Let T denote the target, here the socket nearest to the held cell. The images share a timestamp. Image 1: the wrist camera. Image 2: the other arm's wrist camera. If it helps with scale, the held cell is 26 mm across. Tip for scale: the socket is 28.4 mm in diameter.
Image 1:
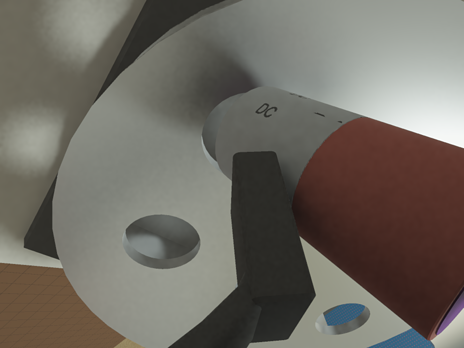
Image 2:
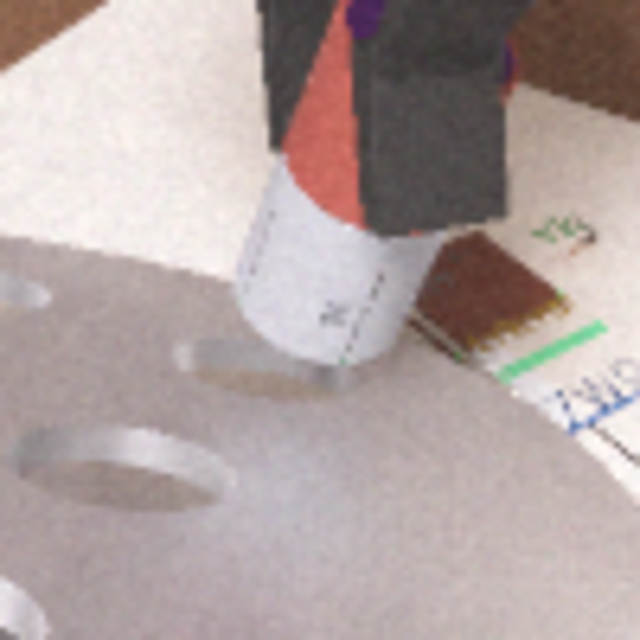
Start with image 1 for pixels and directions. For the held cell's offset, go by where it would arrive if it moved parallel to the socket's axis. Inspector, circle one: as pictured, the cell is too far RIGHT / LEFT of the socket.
Right
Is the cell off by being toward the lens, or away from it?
Toward the lens, 5.2 mm.
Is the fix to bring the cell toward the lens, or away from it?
Away from the lens, 5.2 mm.
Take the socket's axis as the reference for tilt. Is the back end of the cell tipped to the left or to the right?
right
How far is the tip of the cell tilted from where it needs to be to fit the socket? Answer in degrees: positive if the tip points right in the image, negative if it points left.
-27°
